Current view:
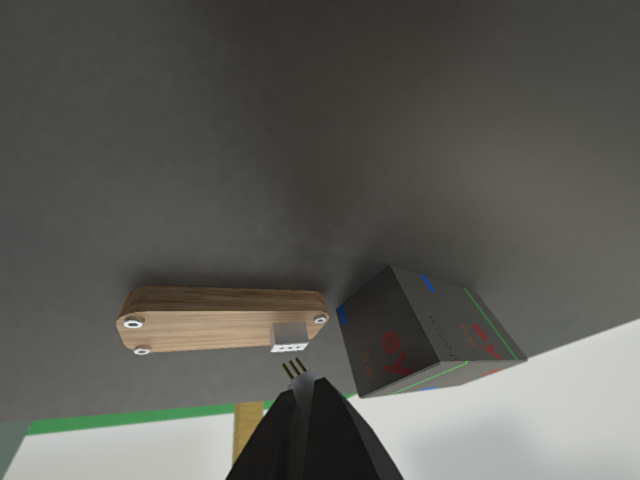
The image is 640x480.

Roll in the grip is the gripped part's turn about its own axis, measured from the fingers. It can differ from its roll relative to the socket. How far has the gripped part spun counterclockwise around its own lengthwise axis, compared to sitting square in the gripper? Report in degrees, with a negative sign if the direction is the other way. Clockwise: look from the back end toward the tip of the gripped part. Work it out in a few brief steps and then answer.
Across its tip, its midline runs from [282, 364] to [297, 358]
Square in the fingers, that would run from [283, 362] to [295, 360]
So it's rolled about 19° counterclockwise
=> 19
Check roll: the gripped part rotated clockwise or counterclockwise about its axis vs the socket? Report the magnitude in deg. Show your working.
Across its tip, its midline runs from [282, 364] to [297, 358]
Matched to the socket, that would run from [281, 367] to [298, 356]
So it's rolled about 16° clockwise
=> Clockwise, 16°
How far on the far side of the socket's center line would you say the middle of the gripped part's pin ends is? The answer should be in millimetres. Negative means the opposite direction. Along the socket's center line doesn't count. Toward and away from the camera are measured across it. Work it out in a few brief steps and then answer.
Tip at [289, 361], socket at [290, 347]
Gap along the axis ≈ 5.5 mm
Pushed straight in, it lands at [288, 346]
Its miss has a component of 1.3 px toward the camera
Scale that way ≈ 0.88 px/mm
Offset = 1.3 / 0.88 = 1.5 mm
=> -1.5
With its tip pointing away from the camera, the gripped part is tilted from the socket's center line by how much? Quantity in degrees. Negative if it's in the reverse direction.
6
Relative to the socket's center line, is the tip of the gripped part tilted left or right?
Left
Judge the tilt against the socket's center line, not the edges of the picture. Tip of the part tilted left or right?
Left
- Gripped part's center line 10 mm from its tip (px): [305, 383]
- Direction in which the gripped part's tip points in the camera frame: [-0.64, -0.51, 0.58]
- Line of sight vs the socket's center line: 71°
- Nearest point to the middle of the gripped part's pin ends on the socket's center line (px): [291, 362]
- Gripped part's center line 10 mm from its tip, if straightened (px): [292, 391]
